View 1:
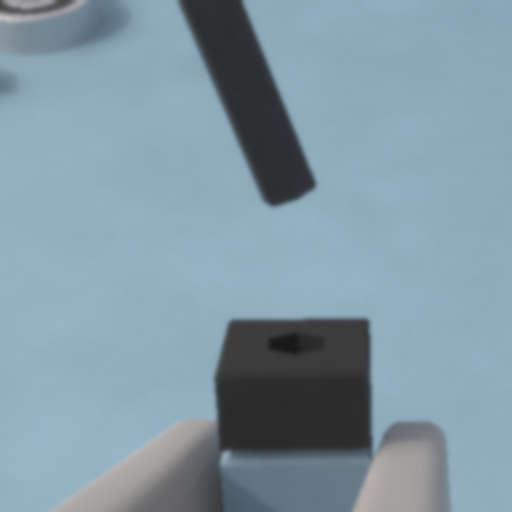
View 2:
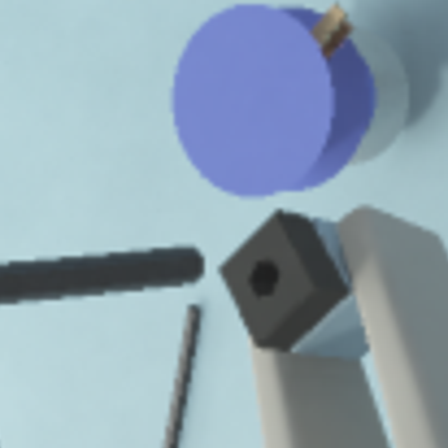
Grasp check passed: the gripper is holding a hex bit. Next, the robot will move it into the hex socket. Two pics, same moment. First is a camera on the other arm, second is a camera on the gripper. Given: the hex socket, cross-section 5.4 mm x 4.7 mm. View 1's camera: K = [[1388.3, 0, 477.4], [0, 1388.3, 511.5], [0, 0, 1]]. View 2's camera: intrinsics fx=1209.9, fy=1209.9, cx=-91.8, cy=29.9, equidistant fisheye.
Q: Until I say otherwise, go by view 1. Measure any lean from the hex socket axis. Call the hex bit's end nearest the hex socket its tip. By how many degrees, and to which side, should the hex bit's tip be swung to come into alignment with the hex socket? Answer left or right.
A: 20 degrees, left
